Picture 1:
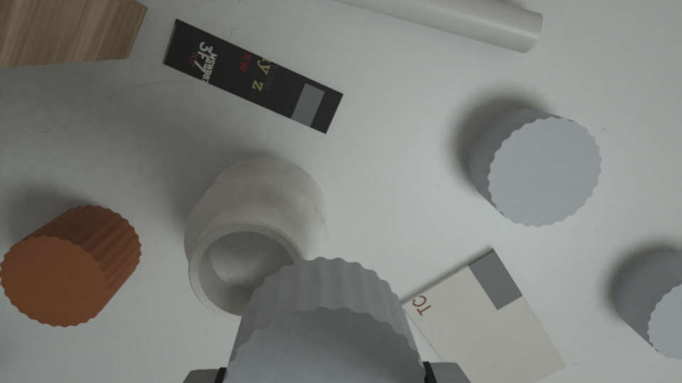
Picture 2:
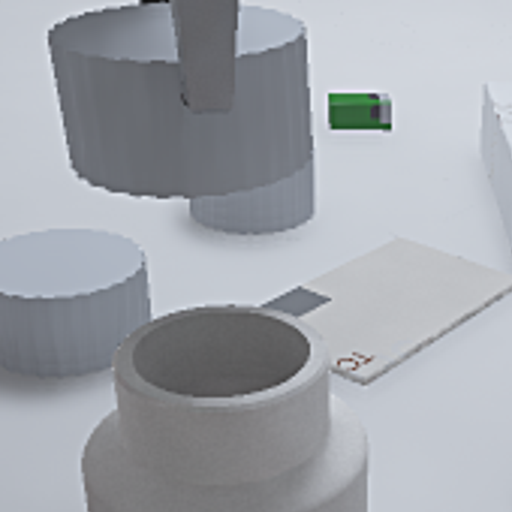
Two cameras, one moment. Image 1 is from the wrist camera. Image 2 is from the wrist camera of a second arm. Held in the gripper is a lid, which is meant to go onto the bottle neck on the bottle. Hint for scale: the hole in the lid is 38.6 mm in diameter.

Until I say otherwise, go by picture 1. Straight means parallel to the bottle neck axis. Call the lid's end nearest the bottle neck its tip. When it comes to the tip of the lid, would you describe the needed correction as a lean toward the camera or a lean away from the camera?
Toward

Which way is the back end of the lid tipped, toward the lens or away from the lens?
Toward the lens

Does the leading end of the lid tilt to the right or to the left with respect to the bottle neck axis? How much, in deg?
0°

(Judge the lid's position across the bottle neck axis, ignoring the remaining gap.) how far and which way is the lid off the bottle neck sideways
24.1 mm right

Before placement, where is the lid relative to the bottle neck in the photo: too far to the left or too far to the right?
It's too far to the right.
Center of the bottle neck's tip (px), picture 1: [247, 275]
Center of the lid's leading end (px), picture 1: [323, 332]
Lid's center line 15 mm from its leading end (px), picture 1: [325, 371]
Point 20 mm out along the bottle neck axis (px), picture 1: [235, 312]
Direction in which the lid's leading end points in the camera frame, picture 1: [-0.05, -0.28, 0.96]
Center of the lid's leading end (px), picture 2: [195, 154]
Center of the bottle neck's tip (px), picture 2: [222, 351]
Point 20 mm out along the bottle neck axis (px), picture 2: [216, 250]
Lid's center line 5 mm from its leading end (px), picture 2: [192, 128]
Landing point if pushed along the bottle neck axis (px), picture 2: [205, 291]
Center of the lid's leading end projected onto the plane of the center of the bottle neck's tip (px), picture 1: [323, 276]
